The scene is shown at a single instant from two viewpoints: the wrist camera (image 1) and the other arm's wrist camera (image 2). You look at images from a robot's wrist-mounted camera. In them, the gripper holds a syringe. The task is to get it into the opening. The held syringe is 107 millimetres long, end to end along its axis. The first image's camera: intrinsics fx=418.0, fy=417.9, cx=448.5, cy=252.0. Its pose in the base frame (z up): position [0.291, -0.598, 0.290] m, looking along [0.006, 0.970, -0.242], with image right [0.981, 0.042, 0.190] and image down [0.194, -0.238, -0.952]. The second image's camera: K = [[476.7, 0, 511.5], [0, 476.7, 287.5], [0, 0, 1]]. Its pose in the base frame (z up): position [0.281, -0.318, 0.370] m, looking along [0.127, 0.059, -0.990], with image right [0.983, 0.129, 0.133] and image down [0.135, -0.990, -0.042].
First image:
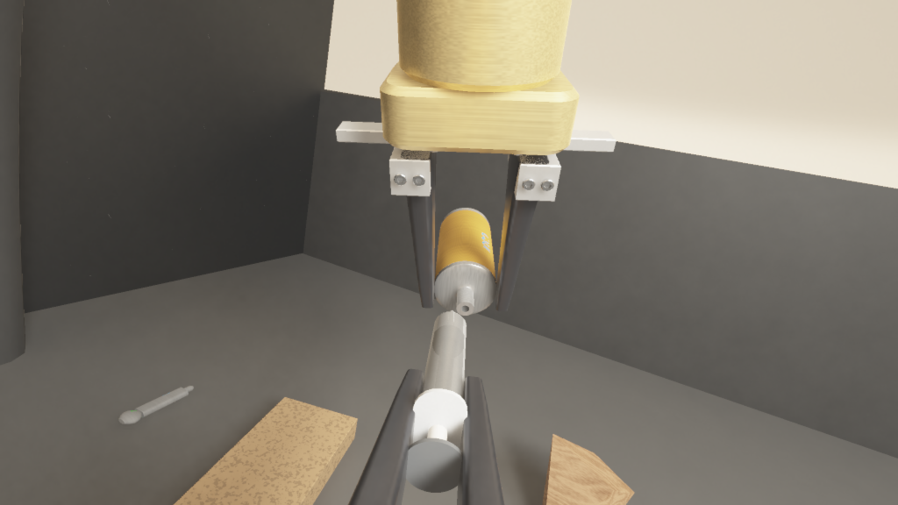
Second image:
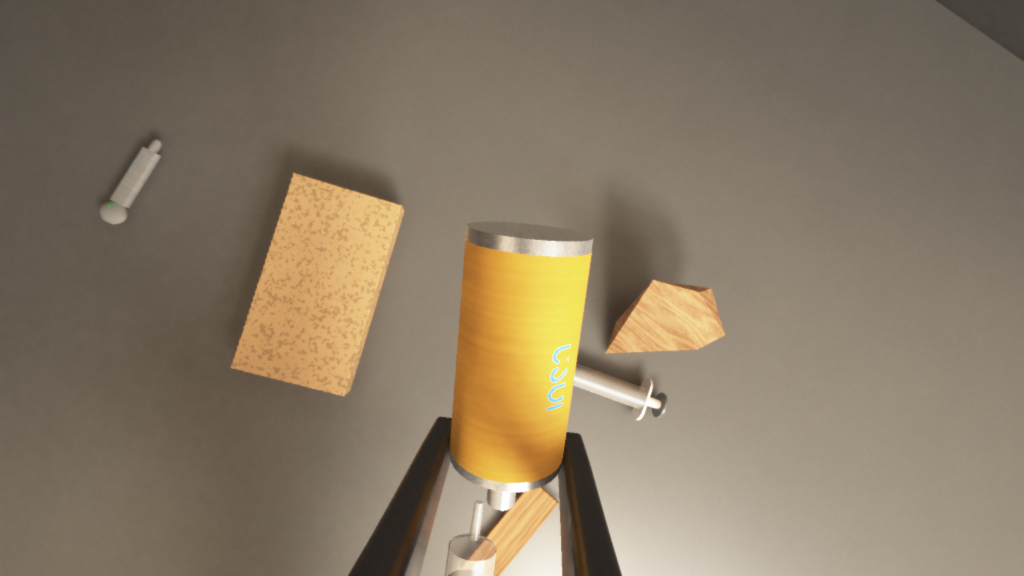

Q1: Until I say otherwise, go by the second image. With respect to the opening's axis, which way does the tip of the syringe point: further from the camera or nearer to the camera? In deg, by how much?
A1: further, 13 degrees

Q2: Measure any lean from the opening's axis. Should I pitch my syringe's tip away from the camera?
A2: No.

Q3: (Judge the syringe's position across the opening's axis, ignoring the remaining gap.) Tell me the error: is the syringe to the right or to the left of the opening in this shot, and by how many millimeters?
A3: To the left, 7.3 millimeters

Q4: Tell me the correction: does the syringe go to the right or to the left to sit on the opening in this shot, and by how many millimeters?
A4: To the right, 7.3 millimeters

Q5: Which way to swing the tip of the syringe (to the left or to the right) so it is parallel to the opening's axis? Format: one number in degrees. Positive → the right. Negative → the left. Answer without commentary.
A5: -2

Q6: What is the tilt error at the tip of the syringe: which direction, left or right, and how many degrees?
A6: Right, 2°
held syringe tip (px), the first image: (451, 312)
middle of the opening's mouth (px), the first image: (465, 308)
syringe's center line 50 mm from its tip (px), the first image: (445, 363)
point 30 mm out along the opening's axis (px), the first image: (465, 347)
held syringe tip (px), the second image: (479, 501)
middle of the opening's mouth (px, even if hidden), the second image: (500, 500)
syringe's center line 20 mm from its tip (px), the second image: (470, 558)
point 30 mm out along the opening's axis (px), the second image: (492, 572)
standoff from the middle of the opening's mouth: 2.5 mm
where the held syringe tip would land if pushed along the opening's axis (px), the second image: (479, 495)
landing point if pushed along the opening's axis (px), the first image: (451, 309)
